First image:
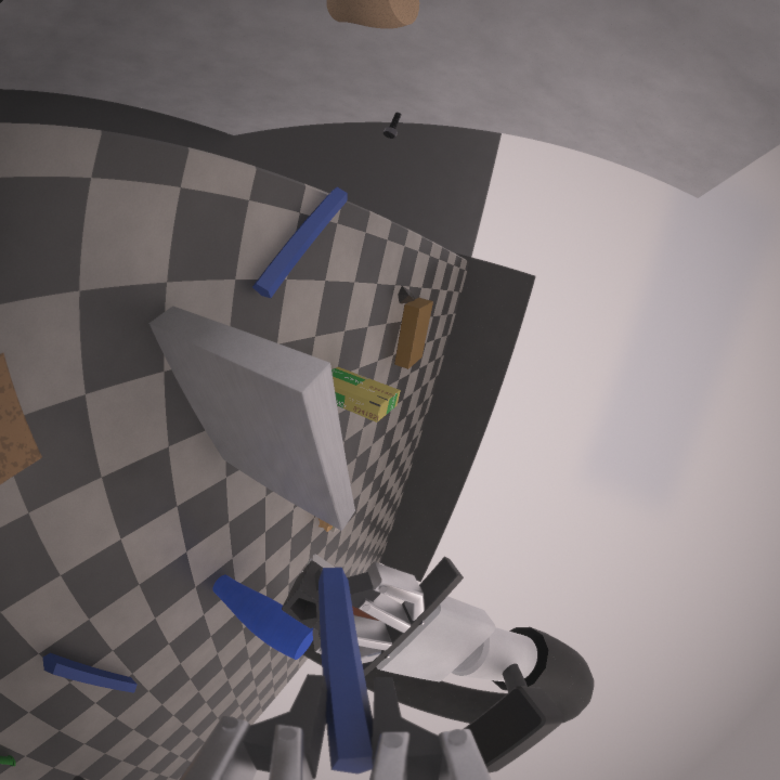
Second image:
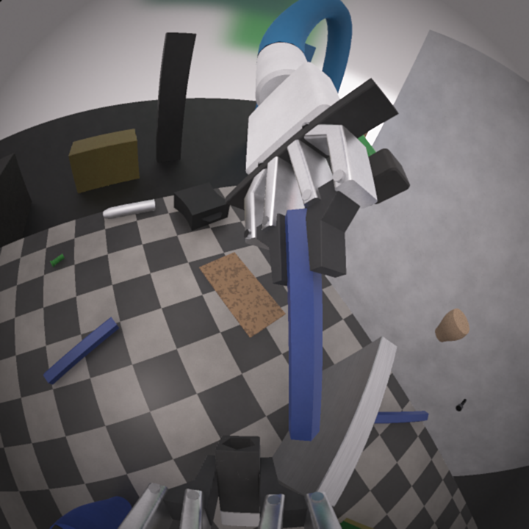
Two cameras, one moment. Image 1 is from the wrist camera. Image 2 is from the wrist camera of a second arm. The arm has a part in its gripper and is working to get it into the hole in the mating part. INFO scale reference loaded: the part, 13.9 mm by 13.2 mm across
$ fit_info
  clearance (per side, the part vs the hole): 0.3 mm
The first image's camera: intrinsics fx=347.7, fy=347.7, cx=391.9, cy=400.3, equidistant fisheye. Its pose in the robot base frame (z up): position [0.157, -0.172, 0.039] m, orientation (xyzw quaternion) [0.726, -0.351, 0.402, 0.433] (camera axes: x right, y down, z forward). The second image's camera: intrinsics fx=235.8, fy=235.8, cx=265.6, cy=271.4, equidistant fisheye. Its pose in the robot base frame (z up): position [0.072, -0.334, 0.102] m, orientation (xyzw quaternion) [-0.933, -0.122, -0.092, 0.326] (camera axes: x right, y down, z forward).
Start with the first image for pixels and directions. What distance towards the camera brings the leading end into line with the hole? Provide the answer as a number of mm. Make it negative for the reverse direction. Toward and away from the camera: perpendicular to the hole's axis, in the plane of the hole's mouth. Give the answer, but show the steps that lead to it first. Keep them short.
The first image: leading end at (333, 577), hole at (304, 609)
The second image: leading end at (303, 433), hole at (238, 442)
Let g be the gap along the axis, d the offset away from the first image's camera, and s the offset to the right in the first image
s ≈ 7.8 mm
In the first image it looks -19.5 mm out along the axis: 0.59 g + 0.81 d - 0.03 s = -19.5
In the second image it looks 2.6 mm out along the axis: 0.92 g - 0.07 d - 0.39 s = 2.6
Solving: g = 4.1 mm, d = -26.8 mm
So: -26.8
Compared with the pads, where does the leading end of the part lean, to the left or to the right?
left
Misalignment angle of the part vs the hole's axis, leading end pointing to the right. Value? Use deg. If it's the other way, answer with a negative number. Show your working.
Leading end at (333, 577)
50 mm back along its center line: (341, 656)
If it were straight, that would be at (313, 642)
The difference has a component of 31.4 px to the right
At about 2.93 px/mm, that's 31.4 / 2.93 = 10.7 mm
Its tail end leans asin(10.7 / 50) = 12° that way, so its leading end points to the left
So: -12
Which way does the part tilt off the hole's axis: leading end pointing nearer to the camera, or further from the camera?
nearer
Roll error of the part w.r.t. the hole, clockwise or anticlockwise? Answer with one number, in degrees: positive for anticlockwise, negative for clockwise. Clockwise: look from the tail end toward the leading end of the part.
+19
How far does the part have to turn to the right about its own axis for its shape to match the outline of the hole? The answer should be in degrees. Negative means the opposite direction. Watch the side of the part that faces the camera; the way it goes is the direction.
+19
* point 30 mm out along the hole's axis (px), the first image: (290, 644)
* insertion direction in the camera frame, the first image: [-0.02, 0.01, 1.00]
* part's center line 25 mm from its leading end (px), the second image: (304, 383)
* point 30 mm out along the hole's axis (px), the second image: (237, 379)
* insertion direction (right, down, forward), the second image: [0.02, 0.95, -0.31]
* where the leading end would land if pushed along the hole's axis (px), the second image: (303, 440)
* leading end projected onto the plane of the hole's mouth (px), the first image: (334, 573)
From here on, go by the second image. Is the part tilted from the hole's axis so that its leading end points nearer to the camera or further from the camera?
further
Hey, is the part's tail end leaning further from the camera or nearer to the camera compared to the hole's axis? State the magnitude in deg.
13 deg nearer
